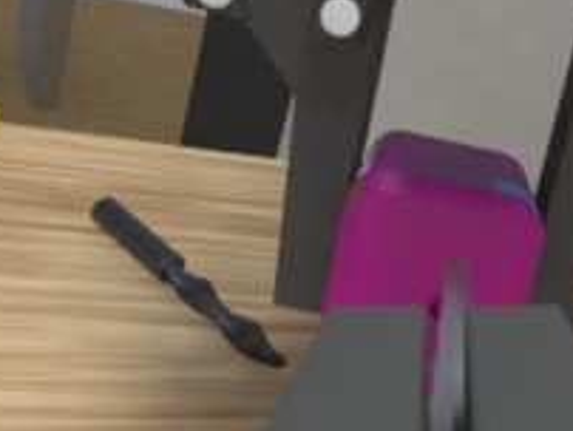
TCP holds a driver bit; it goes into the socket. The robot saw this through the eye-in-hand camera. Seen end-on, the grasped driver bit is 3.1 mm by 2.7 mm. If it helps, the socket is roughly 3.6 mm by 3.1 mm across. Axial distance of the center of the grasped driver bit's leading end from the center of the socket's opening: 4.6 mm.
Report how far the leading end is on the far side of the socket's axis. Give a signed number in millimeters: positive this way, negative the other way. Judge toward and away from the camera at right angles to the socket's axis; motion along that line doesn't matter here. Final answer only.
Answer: -6.7
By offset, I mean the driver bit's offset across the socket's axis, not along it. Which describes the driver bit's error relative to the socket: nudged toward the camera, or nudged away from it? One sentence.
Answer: It's nudged toward the camera.
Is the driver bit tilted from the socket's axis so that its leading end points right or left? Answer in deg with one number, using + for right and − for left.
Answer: 1
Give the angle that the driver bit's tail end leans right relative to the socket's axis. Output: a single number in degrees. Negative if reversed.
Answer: -1
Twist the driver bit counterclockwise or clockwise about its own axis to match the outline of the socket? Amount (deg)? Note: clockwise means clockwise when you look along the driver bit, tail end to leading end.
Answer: Unclear from this view: somewhere between 6 deg clockwise and 23 deg counterclockwise. A closer look or another angle would help.
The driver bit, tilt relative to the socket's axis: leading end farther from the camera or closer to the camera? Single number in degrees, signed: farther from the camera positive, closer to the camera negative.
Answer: 1
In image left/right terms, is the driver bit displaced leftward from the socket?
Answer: No
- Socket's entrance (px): (441, 308)
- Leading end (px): (456, 267)
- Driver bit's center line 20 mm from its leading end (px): (453, 319)
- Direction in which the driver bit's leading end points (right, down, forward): [0.05, -0.24, 0.97]
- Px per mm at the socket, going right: 8.1
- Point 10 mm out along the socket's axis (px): (440, 336)
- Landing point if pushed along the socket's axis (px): (456, 256)
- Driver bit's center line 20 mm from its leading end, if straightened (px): (456, 323)
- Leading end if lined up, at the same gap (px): (441, 320)
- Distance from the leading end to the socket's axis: 6.9 mm
